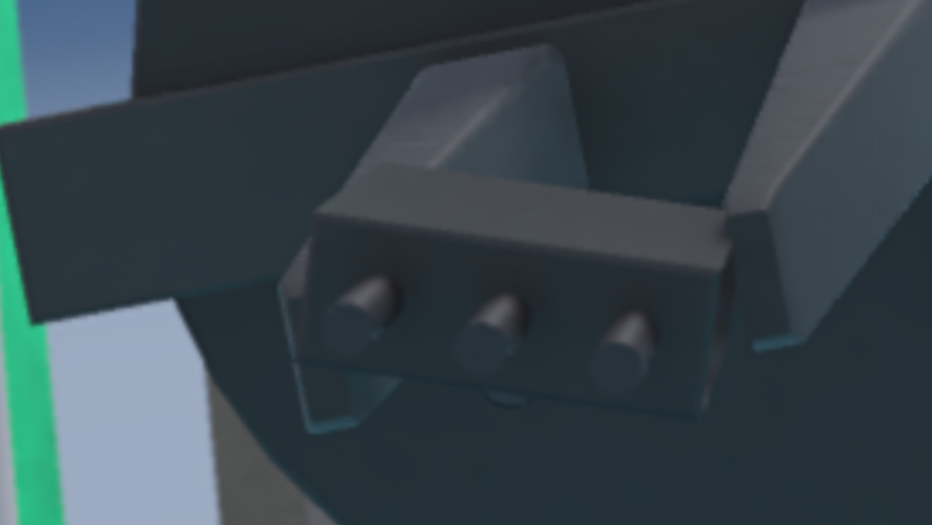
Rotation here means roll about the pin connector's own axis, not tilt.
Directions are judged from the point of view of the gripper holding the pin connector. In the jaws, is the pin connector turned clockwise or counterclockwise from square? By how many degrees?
counterclockwise, 19 degrees

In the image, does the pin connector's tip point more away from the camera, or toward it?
toward

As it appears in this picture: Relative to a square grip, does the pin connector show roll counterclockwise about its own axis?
no

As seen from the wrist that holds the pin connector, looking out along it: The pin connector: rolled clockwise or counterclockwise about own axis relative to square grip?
counterclockwise
